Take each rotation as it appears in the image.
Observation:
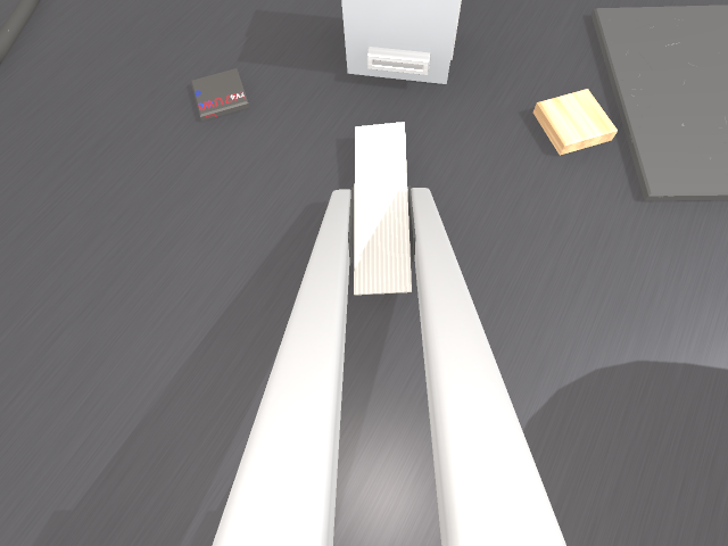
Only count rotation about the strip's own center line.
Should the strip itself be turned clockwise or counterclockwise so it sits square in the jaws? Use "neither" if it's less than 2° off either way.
clockwise
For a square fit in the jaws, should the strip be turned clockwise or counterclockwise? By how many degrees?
clockwise, 6°
